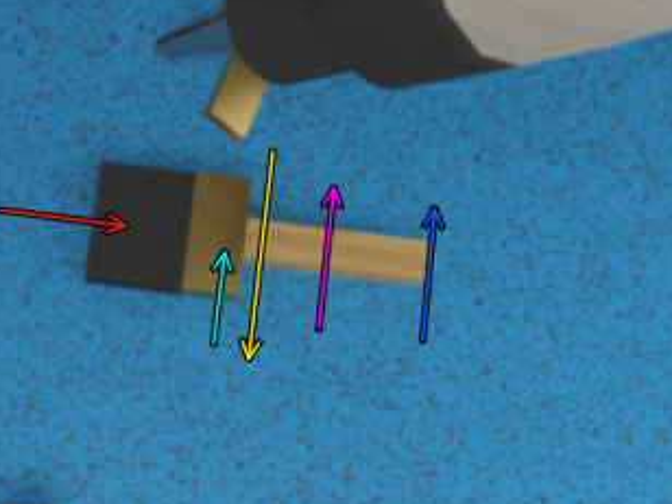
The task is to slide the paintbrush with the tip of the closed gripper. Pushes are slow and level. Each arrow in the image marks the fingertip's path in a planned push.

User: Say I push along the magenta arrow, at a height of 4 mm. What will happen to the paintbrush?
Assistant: It slides, and turns counterclockwise by about 30° (seen from above).
